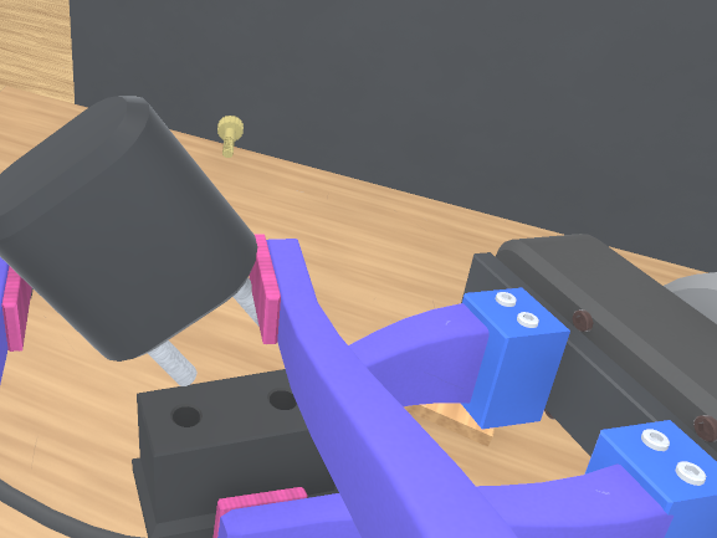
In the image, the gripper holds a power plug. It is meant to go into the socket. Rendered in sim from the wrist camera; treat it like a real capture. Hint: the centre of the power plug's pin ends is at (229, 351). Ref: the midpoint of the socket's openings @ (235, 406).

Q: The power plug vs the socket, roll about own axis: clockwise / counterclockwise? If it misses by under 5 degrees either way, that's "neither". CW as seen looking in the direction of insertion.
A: neither

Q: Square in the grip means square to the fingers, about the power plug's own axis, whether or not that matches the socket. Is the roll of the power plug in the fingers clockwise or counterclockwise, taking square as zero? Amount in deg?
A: Counterclockwise, 9.2 degrees

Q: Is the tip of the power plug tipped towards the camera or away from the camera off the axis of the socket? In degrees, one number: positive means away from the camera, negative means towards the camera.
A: 10.8

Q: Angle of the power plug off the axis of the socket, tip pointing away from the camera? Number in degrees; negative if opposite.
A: 10.8

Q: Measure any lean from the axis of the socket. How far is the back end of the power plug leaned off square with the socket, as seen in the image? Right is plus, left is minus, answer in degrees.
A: -31.9°

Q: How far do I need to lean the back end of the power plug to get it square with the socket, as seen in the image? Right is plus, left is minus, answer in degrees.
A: 31.9°

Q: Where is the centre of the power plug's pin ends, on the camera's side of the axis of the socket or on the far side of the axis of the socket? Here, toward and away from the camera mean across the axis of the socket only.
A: Far side

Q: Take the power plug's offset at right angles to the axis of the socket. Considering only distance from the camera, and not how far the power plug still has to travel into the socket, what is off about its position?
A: It is too far from the camera

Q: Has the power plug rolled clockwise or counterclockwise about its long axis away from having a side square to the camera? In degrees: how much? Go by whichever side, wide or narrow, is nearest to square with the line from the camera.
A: Clockwise, 15.7 degrees

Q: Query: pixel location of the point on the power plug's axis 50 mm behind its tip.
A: (66, 172)

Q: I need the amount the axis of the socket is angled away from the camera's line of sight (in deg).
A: 45.8 degrees

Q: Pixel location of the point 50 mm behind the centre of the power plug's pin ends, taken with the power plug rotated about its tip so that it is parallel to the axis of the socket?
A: (232, 106)

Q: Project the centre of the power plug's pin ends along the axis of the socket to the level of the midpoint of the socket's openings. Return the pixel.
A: (229, 393)
